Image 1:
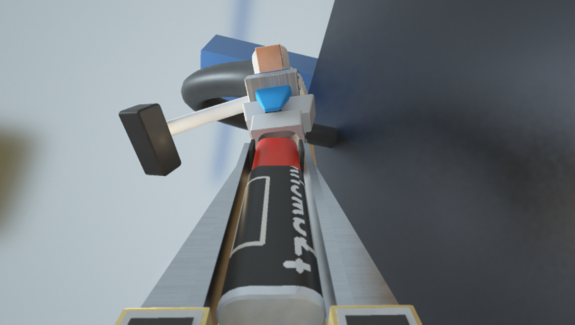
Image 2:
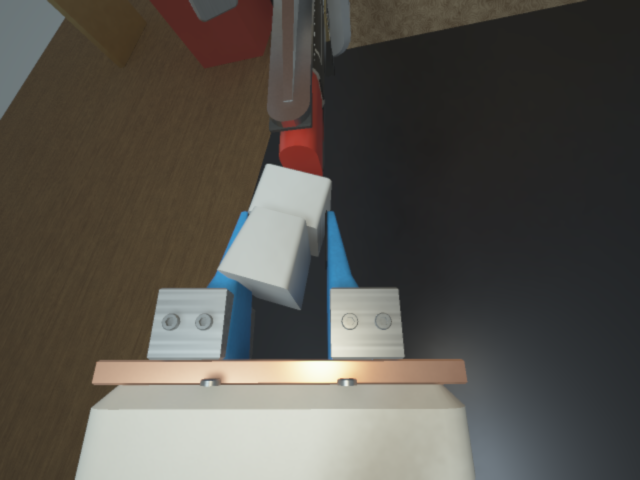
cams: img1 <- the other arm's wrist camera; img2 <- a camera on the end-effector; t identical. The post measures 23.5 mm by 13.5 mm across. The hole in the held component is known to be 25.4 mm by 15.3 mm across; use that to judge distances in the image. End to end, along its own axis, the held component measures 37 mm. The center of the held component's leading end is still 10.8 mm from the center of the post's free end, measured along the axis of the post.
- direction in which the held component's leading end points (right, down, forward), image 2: [0.27, -0.91, 0.30]
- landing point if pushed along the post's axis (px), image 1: (278, 148)
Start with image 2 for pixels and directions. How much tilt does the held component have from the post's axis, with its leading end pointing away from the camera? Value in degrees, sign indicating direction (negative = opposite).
-4
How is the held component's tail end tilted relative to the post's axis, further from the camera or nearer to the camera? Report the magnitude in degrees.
further, 4°
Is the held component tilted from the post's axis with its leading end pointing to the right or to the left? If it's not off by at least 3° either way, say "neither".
right
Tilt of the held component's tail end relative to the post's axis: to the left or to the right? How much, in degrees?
left, 16°
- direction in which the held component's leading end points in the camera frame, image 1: [0.01, 0.68, -0.73]
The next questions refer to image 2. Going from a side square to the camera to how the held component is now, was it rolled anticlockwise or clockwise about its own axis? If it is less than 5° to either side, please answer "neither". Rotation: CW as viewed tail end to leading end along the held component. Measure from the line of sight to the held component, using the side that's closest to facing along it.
anticlockwise
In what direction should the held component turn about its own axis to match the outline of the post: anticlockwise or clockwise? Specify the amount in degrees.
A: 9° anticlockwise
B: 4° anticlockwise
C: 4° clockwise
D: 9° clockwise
A
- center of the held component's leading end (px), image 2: (301, 193)
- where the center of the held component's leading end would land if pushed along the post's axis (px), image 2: (302, 167)
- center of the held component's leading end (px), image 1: (278, 141)
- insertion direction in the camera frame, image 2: [0.00, -0.93, 0.37]
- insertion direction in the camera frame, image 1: [0.02, 0.45, -0.89]
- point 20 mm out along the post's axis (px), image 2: (300, 216)
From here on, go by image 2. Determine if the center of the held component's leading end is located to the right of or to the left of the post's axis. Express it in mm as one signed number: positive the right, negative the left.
0
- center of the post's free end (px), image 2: (301, 166)
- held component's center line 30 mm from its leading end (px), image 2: (274, 274)
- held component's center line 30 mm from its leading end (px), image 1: (279, 114)
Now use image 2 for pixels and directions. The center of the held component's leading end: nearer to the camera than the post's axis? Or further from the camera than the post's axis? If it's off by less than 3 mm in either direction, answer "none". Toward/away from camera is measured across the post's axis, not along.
none
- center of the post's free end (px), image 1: (277, 148)
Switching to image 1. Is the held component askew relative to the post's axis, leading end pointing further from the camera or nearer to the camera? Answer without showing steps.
further
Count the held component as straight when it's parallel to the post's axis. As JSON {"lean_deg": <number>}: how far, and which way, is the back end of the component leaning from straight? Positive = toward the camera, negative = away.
{"lean_deg": 16}
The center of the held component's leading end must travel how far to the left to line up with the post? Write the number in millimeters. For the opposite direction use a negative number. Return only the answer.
1
